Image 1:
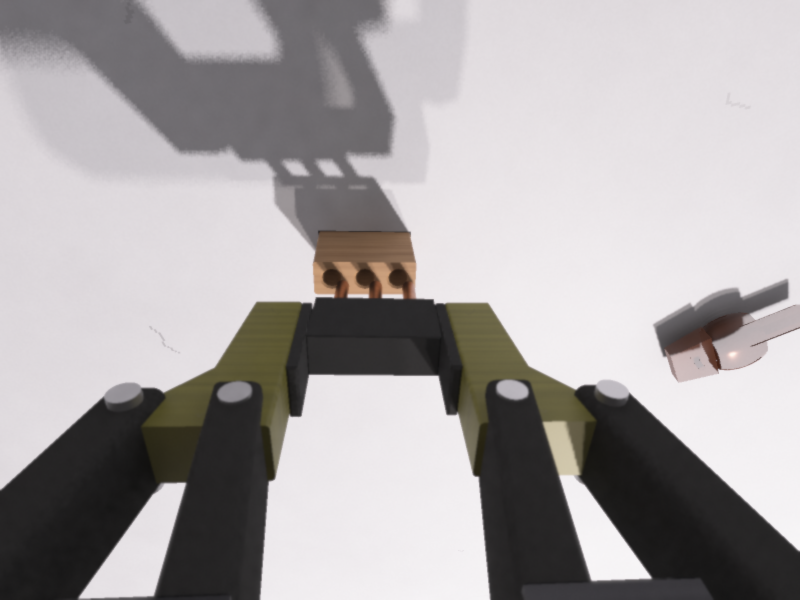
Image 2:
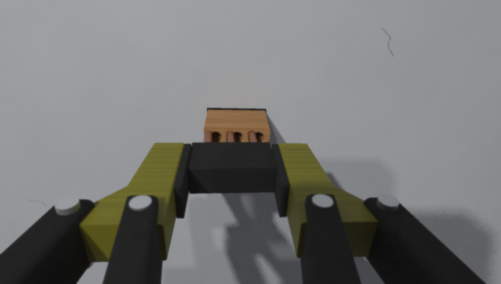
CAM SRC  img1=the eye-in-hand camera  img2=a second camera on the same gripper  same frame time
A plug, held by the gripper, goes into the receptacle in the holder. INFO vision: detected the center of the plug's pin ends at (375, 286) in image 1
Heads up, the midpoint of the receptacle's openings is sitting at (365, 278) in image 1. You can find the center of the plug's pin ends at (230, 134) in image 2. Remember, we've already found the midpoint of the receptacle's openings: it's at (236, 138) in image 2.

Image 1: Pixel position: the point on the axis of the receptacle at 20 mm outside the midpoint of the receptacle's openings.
(365, 323)

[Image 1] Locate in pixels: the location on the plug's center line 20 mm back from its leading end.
(374, 328)

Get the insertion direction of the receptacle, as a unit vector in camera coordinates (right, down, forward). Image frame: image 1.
[-0.07, -0.50, 0.86]

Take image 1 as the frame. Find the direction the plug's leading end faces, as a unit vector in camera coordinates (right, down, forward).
[-0.04, -0.46, 0.89]

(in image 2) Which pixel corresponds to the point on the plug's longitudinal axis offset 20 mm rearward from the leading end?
(231, 162)

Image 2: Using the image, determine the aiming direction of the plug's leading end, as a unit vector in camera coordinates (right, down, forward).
[-0.08, -0.47, 0.88]

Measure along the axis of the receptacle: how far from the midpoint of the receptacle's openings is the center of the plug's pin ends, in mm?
0.5 mm

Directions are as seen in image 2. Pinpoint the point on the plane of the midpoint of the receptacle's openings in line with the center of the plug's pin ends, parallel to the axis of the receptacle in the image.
(230, 133)

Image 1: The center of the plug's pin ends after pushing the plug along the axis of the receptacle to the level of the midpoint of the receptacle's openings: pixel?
(375, 285)

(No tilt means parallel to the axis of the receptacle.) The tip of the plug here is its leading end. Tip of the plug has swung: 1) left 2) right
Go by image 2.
1

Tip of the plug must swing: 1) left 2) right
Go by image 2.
2

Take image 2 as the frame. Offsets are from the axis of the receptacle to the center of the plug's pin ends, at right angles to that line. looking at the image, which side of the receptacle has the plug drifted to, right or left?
left

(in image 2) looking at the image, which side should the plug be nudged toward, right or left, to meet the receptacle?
right

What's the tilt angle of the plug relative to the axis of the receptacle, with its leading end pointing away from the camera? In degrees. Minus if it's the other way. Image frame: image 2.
-2.6

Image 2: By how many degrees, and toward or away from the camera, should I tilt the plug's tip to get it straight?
2.6 degrees, away from the camera.

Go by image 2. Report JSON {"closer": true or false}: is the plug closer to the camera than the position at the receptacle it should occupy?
{"closer": true}

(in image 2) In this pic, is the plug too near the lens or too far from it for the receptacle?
Too near

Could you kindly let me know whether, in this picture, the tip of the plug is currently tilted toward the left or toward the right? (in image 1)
The tip is tilted toward the right.
